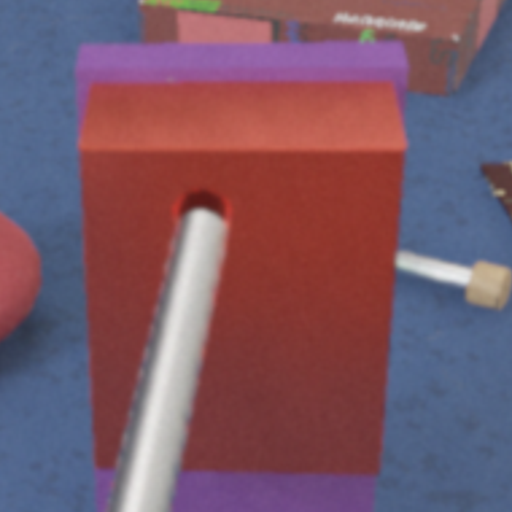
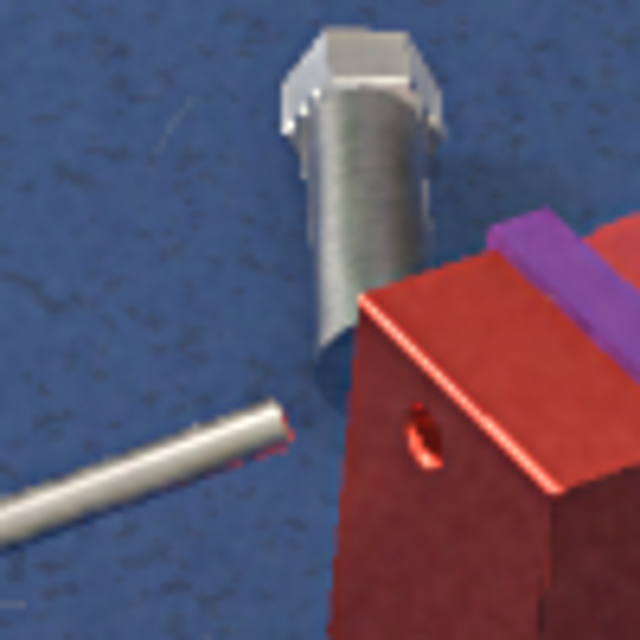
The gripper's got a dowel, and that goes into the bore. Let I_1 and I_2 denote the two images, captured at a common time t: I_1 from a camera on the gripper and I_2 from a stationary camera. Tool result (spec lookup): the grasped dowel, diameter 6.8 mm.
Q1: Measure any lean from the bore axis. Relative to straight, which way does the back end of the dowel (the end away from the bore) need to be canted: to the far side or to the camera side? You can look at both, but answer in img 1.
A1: Camera side
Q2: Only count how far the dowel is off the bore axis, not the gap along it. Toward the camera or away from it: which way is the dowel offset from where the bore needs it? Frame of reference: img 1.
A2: Toward
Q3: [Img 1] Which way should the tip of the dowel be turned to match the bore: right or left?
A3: Left
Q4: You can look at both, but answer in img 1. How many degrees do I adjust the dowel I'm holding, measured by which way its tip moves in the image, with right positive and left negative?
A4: -7°
